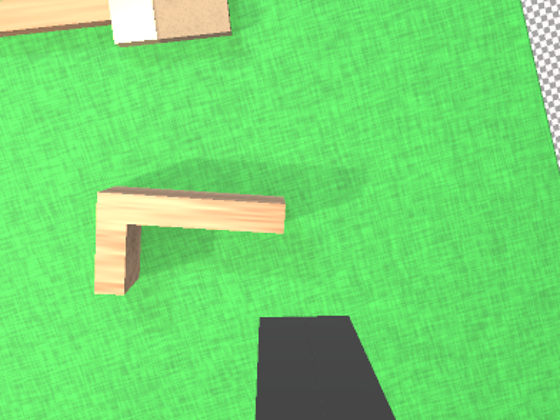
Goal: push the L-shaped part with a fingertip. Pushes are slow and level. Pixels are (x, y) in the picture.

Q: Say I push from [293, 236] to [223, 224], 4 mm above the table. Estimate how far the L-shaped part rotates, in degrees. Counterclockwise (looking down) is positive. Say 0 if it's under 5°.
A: 0
